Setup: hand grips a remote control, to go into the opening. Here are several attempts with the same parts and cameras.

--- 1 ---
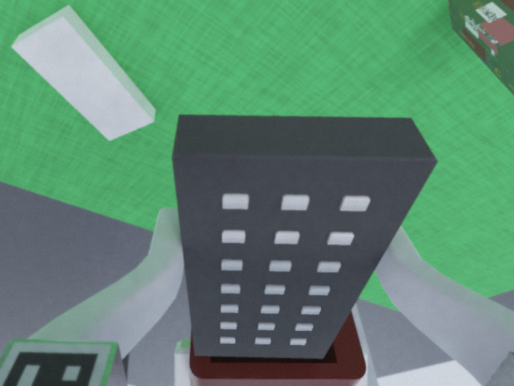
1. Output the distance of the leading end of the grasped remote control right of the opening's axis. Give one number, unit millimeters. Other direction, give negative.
-5.7
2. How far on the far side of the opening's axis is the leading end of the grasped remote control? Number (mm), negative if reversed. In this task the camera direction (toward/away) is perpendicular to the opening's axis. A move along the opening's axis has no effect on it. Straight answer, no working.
-2.1
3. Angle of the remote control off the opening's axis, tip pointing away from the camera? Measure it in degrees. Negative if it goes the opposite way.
0
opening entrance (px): (272, 344)
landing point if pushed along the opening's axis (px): (256, 344)
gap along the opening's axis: 5.1 mm

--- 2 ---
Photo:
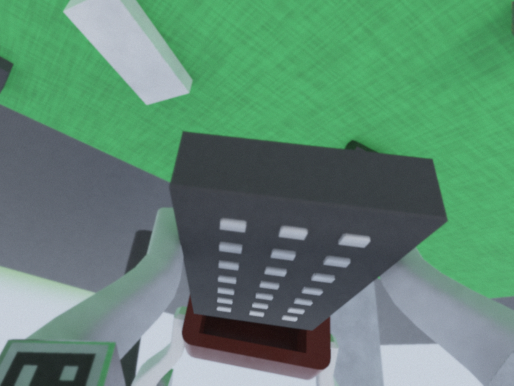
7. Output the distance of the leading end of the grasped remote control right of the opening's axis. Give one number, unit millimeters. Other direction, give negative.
-2.4
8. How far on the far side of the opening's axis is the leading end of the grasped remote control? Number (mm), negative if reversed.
+1.3
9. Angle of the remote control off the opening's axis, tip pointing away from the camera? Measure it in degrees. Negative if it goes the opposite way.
+4
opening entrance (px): (253, 326)
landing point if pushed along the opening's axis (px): (249, 322)
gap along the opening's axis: 24.3 mm

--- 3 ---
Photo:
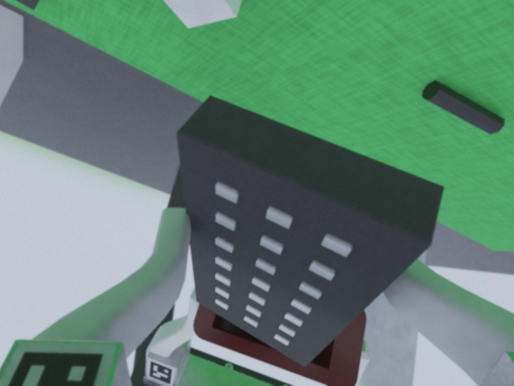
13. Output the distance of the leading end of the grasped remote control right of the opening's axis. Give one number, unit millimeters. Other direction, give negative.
-7.0
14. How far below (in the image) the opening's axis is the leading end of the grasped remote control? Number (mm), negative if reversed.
-4.3
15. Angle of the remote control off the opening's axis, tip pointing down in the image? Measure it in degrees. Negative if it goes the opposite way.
+14
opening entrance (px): (272, 329)
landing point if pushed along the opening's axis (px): (255, 318)
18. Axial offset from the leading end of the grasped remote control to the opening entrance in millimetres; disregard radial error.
Hard to tell from nearly end-on: roughly 0 to 12 mm. A look from the side would help.

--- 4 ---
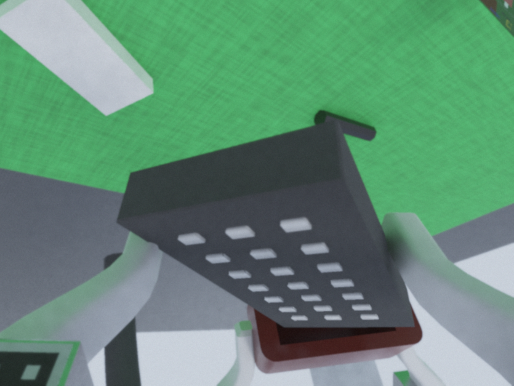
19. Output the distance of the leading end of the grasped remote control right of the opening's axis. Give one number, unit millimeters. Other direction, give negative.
+0.2
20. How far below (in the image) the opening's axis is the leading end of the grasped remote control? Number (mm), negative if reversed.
-0.2
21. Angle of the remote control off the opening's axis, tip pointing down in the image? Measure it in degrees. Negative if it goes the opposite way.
-1
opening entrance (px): (333, 320)
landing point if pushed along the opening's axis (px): (334, 319)
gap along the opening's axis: 13.3 mm

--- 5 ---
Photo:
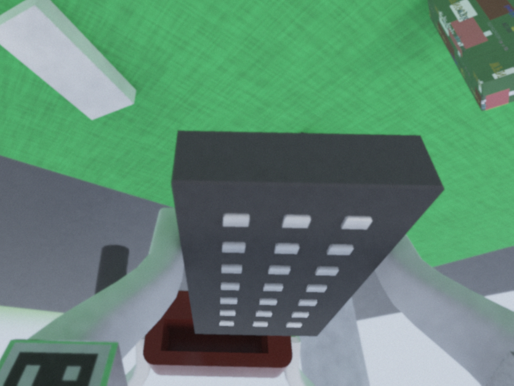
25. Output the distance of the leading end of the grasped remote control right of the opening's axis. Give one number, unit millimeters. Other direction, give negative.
+16.2
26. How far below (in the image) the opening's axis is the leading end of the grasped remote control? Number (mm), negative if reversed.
-0.1
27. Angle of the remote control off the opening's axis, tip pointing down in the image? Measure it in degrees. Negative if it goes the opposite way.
0
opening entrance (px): (214, 335)
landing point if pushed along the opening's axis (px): (250, 335)
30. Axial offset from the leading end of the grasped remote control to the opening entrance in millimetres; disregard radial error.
Hard to tell from nearly end-on: roughly 15 to 35 mm. A look from the side would help.

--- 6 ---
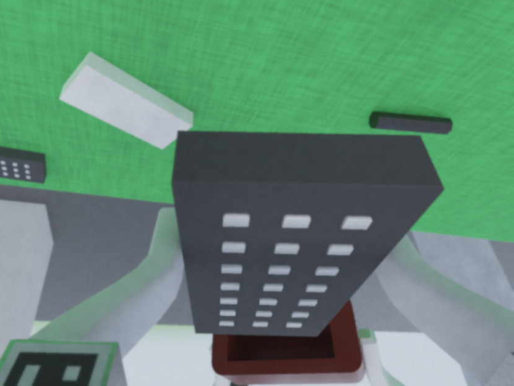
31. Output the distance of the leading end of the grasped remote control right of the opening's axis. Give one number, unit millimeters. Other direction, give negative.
-2.2
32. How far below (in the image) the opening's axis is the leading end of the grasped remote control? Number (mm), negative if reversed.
-2.7
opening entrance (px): (277, 342)
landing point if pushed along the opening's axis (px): (272, 337)
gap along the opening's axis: 30.0 mm

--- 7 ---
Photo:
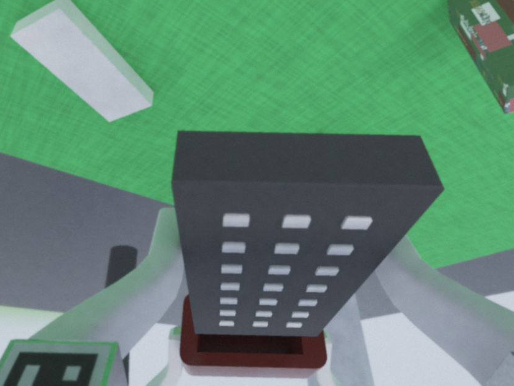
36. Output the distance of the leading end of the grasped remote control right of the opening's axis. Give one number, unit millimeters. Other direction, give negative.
0.0
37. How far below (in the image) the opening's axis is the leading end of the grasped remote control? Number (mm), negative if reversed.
0.0
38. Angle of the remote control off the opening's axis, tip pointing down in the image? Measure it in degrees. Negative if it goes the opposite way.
0
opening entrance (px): (249, 336)
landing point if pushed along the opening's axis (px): (249, 336)
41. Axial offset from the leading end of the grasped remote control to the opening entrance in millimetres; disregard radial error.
Hard to tell from nearly end-on: roughly 17 to 37 mm. A look from the side would help.
